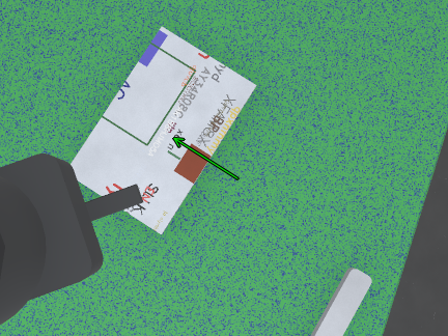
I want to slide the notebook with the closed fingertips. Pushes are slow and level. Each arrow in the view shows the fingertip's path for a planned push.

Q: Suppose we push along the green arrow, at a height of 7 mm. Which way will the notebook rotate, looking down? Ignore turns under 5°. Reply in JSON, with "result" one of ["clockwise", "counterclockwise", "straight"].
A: {"result": "straight"}
